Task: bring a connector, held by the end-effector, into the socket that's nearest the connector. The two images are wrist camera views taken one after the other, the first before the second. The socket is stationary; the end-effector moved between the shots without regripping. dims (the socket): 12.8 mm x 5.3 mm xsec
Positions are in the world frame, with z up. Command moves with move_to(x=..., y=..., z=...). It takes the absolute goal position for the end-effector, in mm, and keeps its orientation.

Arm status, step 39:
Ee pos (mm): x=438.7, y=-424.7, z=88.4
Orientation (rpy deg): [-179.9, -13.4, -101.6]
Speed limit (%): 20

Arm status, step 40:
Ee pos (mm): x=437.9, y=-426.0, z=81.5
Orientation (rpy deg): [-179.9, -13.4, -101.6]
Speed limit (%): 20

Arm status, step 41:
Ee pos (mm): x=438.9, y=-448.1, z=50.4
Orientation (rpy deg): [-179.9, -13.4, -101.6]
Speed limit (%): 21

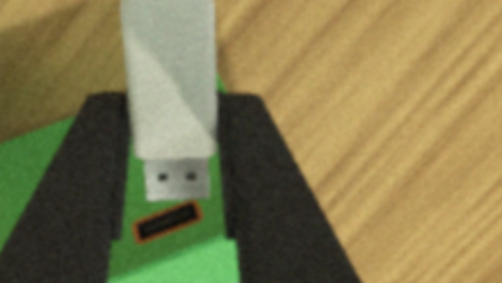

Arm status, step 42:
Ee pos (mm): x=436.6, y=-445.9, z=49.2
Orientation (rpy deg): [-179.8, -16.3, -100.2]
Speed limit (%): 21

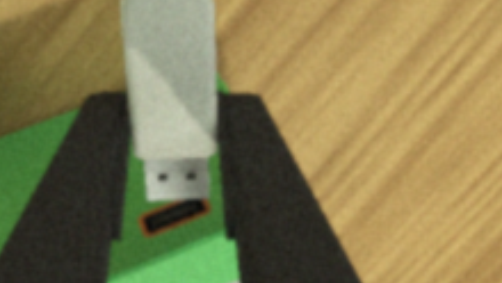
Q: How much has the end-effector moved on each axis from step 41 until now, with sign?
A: x=-2.3, y=2.2, z=-1.2

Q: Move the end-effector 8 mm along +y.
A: move_to(x=436.6, y=-437.9, z=49.2)
